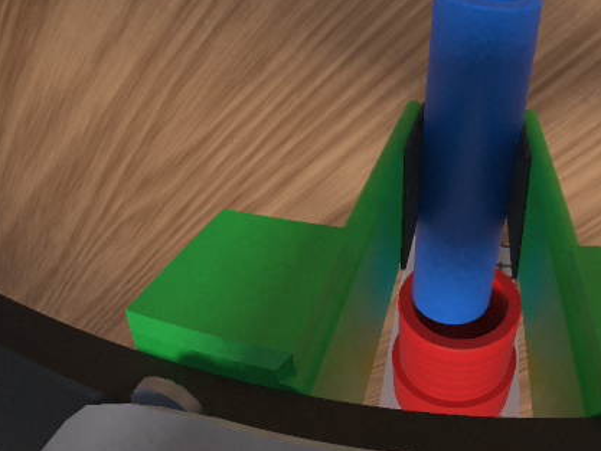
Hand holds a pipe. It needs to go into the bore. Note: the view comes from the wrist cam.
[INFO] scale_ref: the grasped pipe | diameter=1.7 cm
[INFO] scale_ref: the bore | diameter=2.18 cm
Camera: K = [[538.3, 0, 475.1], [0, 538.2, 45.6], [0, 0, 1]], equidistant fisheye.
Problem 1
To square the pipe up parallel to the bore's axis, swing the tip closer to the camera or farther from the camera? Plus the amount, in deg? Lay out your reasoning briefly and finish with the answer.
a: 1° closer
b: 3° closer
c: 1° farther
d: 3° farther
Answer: Tip at [451, 294]
50 mm back along its center line: [476, 94]
If it were straight, that would be at [467, 101]
The difference has a component of 7.9 px farther from the camera
At about 3.1 px/mm, that's 7.9 / 3.1 = 2.5 mm
Its tail end leans asin(2.5 / 50) = 3° that way, so its tip points closer to the camera
Answer: d

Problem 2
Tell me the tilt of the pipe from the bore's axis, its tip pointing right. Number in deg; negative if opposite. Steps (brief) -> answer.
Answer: Tip at [451, 294]
50 mm back along its center line: [476, 94]
If it were straight, that would be at [467, 101]
The difference has a component of 8.4 px right
At about 6.07 px/mm, that's 8.4 / 6.07 = 1.4 mm
Its tail end leans asin(1.4 / 50) = 2° that way, so its tip points left
Answer: -2

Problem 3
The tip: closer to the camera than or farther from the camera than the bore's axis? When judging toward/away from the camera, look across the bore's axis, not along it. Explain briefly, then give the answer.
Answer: Tip at [451, 294], bore at [460, 300]
Gap along the axis ≈ 3.4 mm
Pushed straight in, it lands at [450, 303]
Its miss has a component of 4.3 px closer to the camera
Scale that way ≈ 3.43 px/mm
Offset = 4.3 / 3.43 = 1.3 mm
Answer: closer

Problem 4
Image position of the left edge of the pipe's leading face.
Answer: [412, 289]

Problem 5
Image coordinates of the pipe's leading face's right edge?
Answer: [489, 298]

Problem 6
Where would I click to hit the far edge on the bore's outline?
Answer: [463, 265]

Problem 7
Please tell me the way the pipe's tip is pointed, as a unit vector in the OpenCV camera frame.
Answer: [-0.11, 0.92, 0.38]

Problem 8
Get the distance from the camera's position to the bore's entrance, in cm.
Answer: 12.5 cm

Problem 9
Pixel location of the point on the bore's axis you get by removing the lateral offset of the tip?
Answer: [461, 291]
